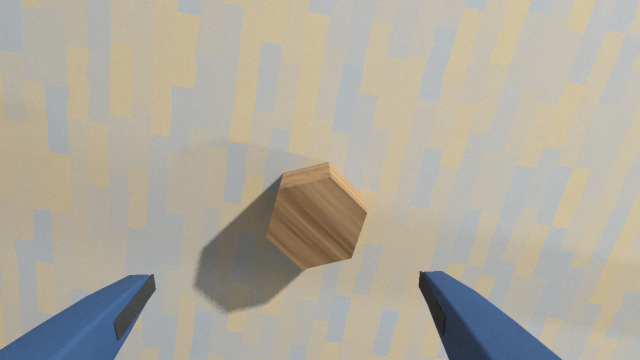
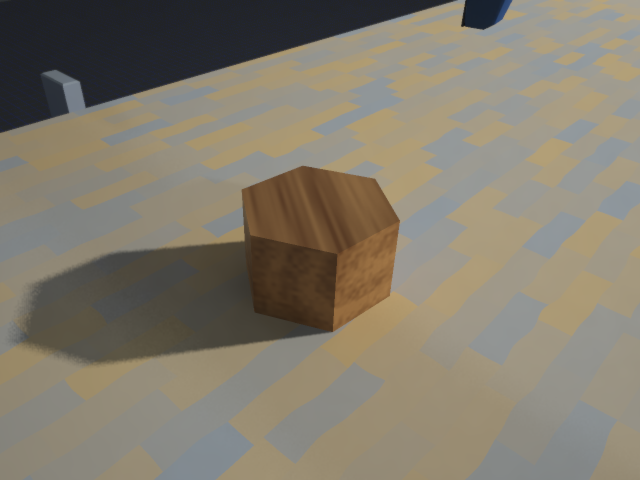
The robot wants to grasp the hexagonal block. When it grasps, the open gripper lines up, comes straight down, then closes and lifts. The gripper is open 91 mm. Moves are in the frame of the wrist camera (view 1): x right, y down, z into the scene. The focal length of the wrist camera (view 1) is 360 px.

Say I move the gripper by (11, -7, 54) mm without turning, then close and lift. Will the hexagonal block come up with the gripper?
No

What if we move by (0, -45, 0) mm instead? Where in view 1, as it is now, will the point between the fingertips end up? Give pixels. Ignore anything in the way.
(287, 150)

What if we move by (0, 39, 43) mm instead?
(295, 337)

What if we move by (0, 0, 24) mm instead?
(292, 263)

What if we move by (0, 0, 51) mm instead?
(297, 250)
